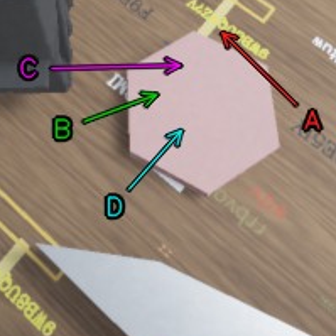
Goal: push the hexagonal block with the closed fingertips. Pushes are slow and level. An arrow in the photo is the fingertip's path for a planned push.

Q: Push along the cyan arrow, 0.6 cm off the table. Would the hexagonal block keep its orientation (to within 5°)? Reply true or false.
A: true
